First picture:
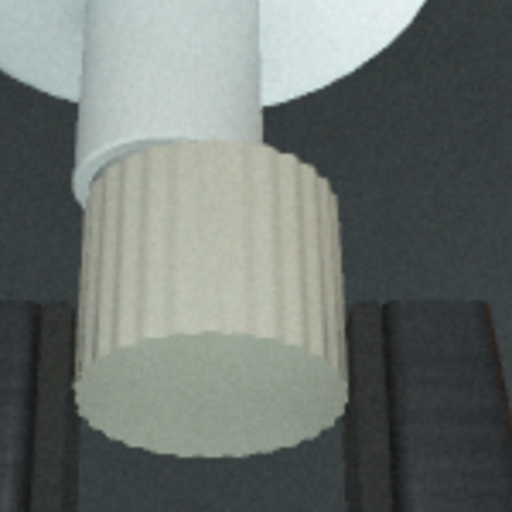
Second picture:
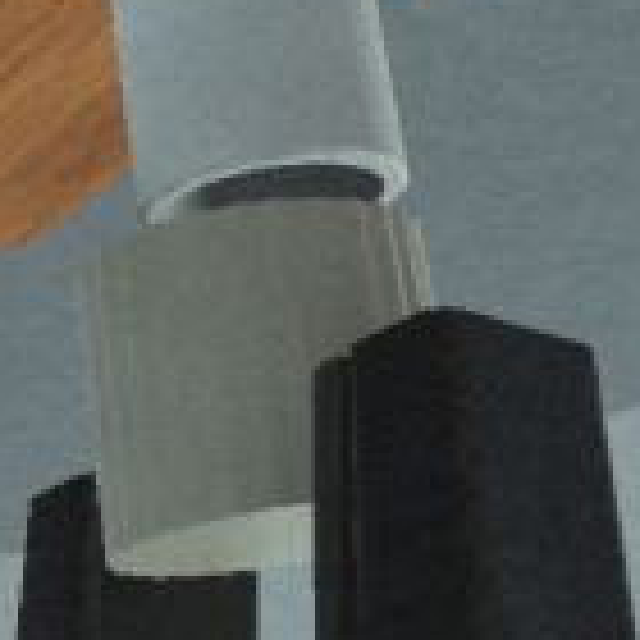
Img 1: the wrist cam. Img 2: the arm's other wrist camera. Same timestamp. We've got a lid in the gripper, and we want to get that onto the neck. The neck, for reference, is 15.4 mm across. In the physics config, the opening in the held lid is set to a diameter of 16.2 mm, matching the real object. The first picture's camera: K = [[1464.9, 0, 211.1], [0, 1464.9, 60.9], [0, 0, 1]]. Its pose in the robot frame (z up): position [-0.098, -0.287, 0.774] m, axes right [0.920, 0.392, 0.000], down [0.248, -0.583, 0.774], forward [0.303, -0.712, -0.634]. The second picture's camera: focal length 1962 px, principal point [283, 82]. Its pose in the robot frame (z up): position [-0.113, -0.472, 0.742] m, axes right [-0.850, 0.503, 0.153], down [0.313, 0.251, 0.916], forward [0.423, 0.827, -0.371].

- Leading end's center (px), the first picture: [211, 213]
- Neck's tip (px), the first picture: [168, 191]
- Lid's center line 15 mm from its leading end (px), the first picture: [211, 385]
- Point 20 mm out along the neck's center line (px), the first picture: [163, 422]
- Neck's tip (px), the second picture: [275, 203]
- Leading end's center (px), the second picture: [247, 258]
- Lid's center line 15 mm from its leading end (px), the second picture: [286, 517]
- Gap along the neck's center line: 2.1 mm
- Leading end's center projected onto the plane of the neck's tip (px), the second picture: [241, 223]
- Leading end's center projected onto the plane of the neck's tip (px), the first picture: [211, 191]

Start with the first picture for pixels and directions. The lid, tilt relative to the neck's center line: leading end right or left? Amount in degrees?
0°

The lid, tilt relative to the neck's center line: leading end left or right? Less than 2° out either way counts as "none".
none

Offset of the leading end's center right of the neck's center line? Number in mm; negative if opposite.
3.4

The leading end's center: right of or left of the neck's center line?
Right

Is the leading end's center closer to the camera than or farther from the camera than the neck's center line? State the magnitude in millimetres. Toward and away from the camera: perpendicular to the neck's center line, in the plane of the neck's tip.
Closer, 0.1 mm

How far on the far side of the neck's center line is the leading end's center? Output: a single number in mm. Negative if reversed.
-0.1

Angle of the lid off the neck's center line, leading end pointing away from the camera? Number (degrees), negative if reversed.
0
